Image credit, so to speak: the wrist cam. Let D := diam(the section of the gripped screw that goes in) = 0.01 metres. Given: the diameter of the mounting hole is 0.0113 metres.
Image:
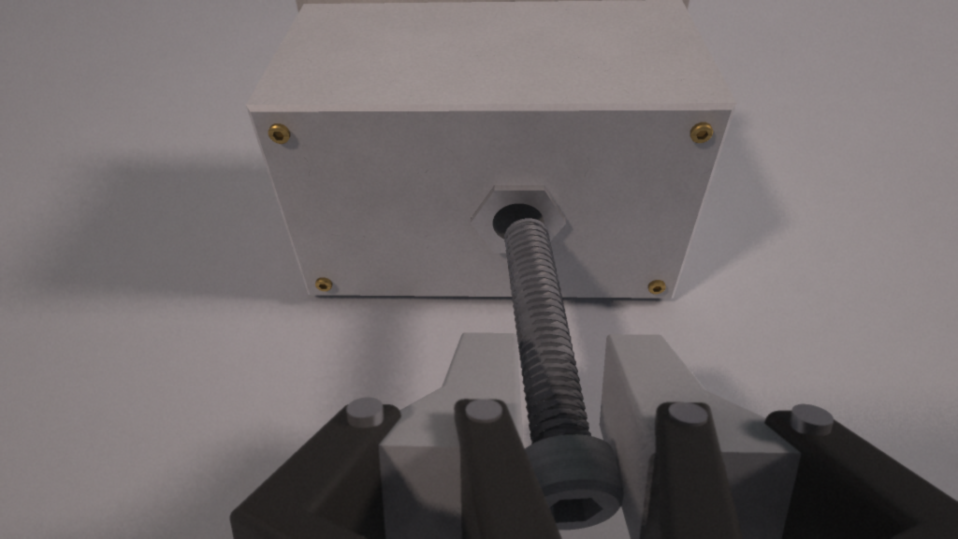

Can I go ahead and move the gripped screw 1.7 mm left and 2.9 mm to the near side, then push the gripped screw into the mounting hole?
Not yet. Tilt the gripped screw's back end 5° left, pivoting on its leading end. Then make that move, and slide it straight in.
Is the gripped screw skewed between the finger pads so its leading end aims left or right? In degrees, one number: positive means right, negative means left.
-5
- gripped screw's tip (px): [526, 234]
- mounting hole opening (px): [518, 223]
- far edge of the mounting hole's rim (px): [519, 242]
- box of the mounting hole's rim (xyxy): [492, 203, 543, 242]
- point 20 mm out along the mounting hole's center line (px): [520, 290]
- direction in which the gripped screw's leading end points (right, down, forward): [-0.05, -0.70, 0.72]
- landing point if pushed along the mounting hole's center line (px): [526, 232]
